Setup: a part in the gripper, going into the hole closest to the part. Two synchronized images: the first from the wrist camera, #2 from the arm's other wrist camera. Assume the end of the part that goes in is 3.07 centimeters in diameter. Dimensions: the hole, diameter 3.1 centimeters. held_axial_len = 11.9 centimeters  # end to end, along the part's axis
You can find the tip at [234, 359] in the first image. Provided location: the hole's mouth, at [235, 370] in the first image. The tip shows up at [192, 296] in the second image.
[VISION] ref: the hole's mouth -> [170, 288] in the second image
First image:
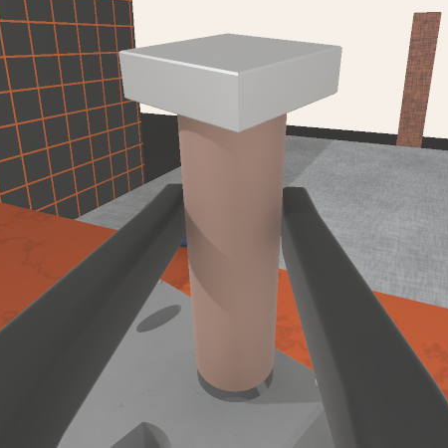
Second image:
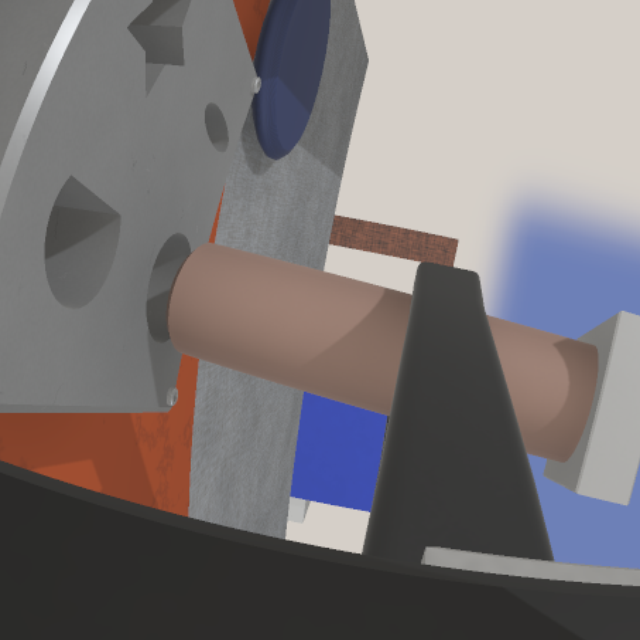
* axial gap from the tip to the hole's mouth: 7.8 mm
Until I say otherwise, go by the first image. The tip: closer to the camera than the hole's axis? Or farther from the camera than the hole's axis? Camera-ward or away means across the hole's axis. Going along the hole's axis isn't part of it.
closer
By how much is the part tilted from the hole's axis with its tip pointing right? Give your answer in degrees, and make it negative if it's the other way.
1
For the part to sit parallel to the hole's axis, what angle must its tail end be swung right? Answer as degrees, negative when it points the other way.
1
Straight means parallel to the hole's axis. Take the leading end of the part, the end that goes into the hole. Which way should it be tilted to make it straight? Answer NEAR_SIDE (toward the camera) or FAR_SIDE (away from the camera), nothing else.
NEAR_SIDE
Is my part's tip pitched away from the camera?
Yes.
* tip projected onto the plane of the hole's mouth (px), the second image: [167, 292]
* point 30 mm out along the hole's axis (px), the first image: [235, 308]
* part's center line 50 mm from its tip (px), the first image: [233, 257]
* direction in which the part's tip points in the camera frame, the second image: [-0.96, -0.26, 0.01]
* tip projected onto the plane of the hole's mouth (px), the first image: [234, 374]
